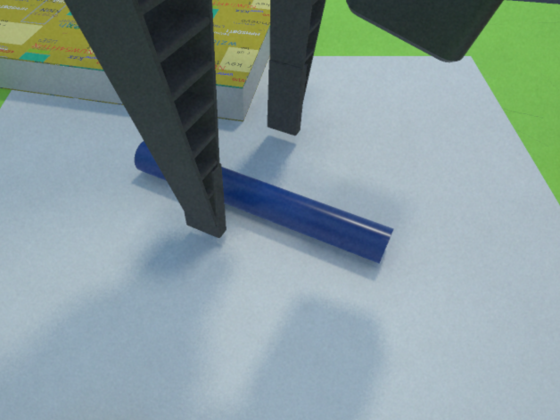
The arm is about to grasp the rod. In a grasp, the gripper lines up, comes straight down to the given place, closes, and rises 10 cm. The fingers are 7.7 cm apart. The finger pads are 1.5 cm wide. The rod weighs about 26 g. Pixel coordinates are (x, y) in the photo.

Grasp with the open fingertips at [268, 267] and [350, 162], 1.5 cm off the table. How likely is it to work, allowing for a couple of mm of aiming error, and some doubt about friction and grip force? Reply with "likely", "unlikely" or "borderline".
unlikely
